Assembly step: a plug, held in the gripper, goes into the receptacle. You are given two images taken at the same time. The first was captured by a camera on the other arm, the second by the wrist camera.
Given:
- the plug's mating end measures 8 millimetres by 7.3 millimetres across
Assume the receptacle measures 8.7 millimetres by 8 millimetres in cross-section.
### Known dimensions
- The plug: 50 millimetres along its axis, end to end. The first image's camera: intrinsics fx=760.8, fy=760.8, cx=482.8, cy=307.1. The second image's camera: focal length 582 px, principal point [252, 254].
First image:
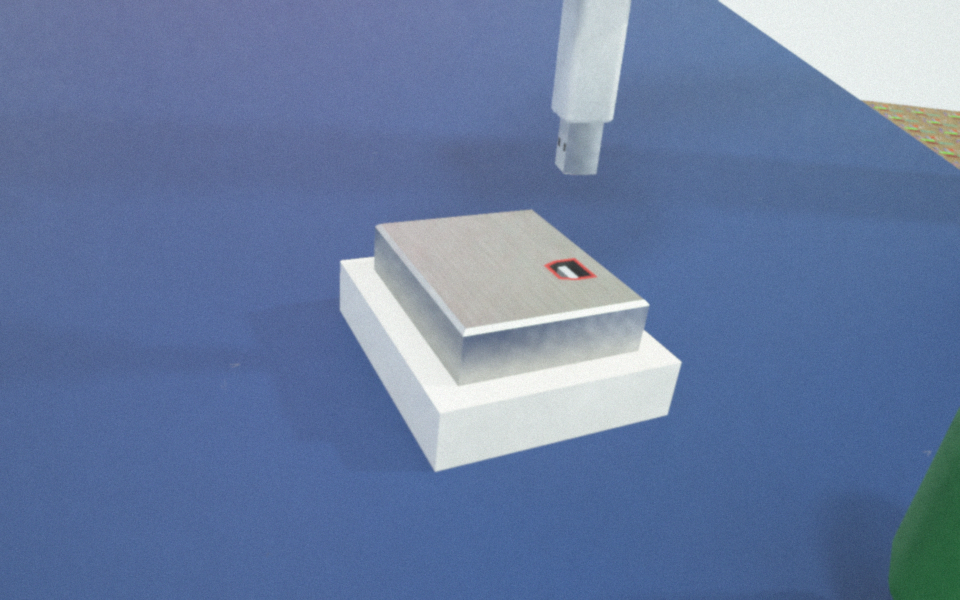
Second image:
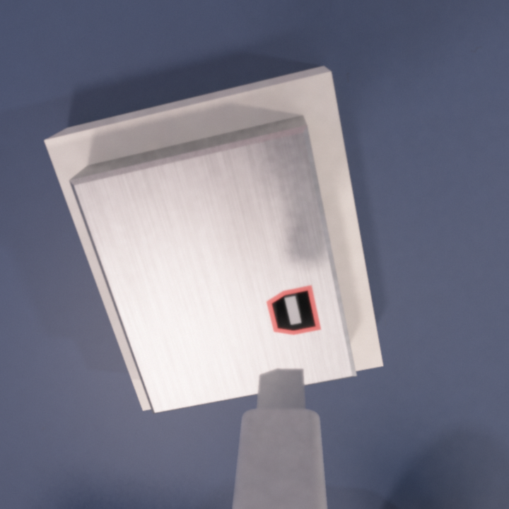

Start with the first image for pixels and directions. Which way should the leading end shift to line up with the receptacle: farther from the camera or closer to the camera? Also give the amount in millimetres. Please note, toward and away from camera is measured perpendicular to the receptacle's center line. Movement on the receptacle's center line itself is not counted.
Farther, 1.9 mm
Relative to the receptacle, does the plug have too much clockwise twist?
Yes.
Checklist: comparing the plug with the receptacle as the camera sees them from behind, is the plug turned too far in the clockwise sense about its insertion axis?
Yes
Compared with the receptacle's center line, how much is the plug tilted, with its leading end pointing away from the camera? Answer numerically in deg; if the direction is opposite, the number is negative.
1.4
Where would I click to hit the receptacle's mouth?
[568, 269]
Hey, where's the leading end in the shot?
[574, 168]
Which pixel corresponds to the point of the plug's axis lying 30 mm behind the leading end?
[593, 28]
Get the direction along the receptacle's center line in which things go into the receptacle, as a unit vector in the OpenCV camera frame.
[-0.10, 0.87, 0.49]
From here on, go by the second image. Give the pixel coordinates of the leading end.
[281, 387]
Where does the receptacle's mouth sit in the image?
[293, 312]
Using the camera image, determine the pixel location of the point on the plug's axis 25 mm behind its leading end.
[280, 503]
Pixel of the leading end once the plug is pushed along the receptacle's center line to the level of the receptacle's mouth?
[278, 315]
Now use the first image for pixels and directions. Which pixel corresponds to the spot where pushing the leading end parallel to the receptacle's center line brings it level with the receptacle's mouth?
[557, 271]
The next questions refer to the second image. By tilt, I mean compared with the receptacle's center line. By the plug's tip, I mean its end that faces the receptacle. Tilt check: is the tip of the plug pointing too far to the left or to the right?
right
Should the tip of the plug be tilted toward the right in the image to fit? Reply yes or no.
no
